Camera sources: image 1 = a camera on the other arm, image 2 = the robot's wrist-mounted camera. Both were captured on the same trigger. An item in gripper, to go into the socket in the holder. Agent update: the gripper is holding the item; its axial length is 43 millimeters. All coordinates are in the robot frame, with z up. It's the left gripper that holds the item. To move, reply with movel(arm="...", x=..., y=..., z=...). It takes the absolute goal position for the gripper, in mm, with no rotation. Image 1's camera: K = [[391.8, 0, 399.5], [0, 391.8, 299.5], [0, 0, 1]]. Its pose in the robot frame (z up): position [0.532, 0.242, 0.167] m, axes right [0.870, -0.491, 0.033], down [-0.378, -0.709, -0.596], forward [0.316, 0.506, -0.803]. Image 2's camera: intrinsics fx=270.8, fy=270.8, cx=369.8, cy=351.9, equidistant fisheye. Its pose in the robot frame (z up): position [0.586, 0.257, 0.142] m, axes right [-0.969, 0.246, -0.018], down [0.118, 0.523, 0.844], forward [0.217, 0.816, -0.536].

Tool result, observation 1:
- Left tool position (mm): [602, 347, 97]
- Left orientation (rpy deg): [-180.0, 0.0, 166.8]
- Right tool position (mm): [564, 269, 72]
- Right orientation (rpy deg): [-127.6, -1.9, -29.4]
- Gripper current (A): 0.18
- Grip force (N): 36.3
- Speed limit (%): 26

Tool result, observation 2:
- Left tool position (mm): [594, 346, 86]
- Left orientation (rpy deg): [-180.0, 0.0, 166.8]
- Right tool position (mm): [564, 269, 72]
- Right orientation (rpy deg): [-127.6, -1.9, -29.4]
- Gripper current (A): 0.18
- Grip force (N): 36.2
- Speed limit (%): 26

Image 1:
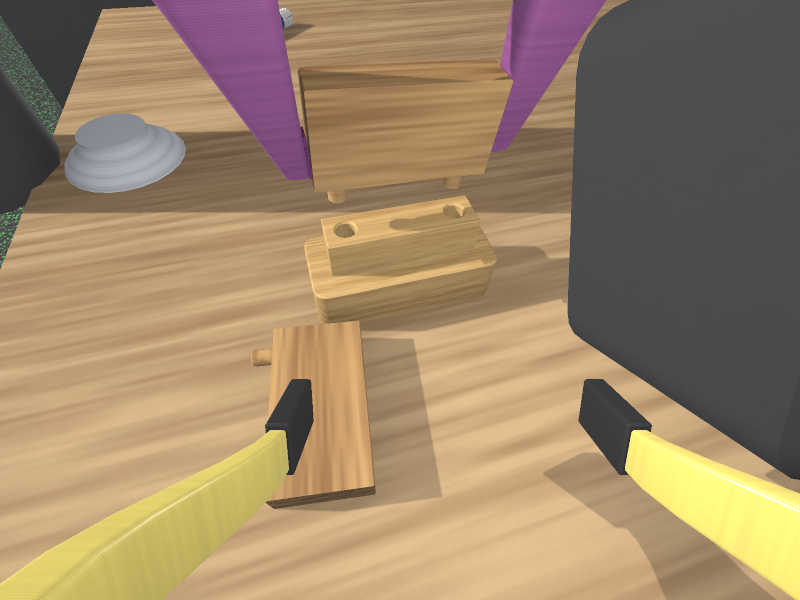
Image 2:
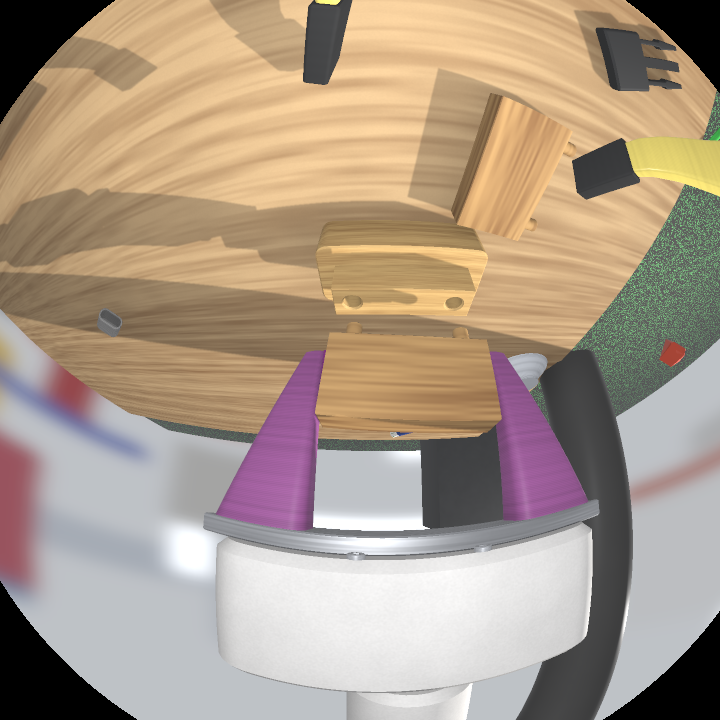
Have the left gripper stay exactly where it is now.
movel(arm="left", x=594, y=346, z=86)
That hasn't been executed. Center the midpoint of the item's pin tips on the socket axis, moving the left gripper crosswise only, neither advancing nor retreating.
movel(arm="left", x=595, y=342, z=86)
